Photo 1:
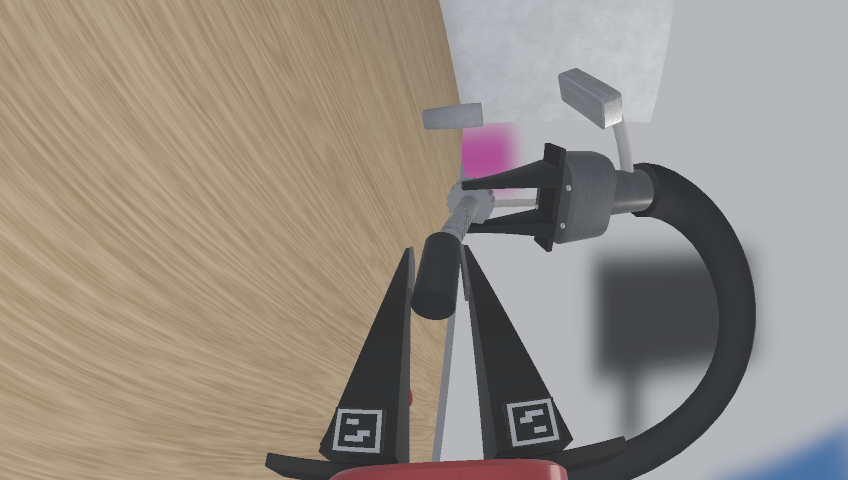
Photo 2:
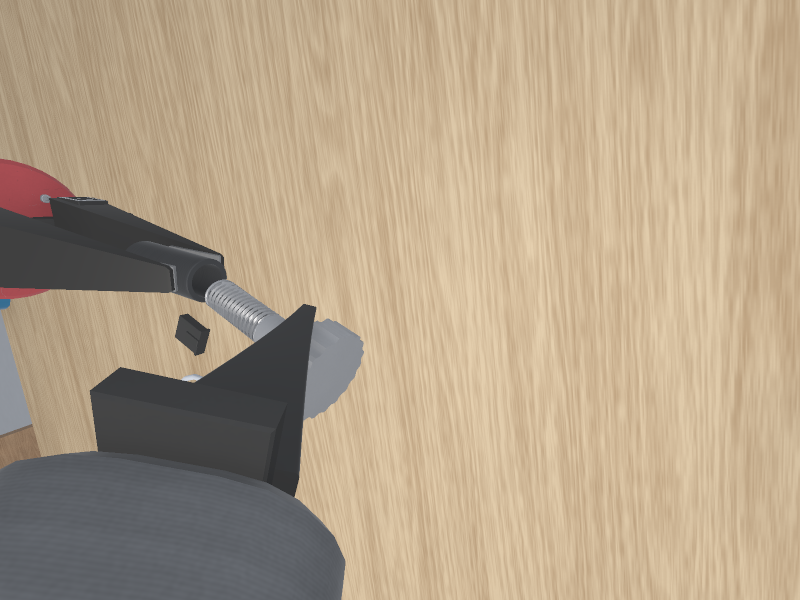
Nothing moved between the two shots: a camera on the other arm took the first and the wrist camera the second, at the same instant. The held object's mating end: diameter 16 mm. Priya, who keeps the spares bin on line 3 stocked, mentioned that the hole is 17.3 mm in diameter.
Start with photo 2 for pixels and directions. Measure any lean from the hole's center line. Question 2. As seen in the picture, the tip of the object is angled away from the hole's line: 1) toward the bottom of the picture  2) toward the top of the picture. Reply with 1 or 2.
2

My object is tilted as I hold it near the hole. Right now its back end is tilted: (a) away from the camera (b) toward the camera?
b

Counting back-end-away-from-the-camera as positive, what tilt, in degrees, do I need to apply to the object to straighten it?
4 degrees

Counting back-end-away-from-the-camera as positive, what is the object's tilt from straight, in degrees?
-4 degrees

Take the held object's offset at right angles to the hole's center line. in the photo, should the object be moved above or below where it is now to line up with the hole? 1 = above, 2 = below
1

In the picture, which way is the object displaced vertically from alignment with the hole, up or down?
Down

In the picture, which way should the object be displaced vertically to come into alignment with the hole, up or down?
Up
